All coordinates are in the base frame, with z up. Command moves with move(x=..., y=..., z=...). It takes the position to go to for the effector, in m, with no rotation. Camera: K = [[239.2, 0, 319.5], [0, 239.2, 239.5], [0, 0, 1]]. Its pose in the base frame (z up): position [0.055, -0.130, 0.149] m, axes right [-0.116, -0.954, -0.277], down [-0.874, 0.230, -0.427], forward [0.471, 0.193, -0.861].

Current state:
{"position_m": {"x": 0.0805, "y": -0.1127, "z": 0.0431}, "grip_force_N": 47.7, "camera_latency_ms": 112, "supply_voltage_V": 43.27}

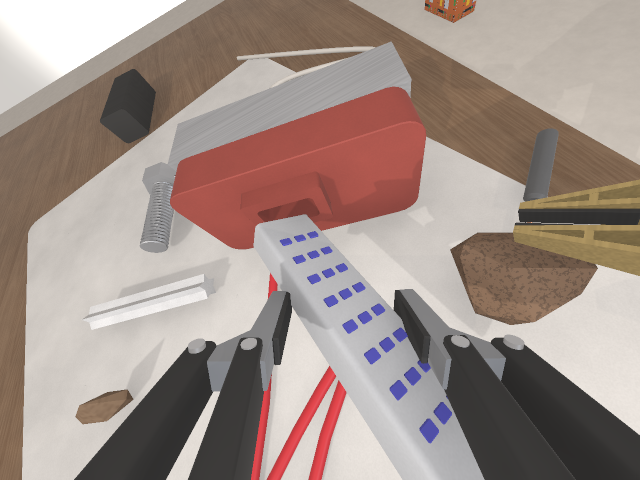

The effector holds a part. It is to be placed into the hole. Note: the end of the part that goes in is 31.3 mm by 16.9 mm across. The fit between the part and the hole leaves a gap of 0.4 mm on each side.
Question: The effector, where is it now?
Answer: {"x": 0.0805, "y": -0.1127, "z": 0.0431}
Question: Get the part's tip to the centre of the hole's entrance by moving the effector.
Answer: move(x=0.0897, y=-0.1184, z=0.0434)
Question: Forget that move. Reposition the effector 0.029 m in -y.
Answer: move(x=0.0805, y=-0.1417, z=0.0431)
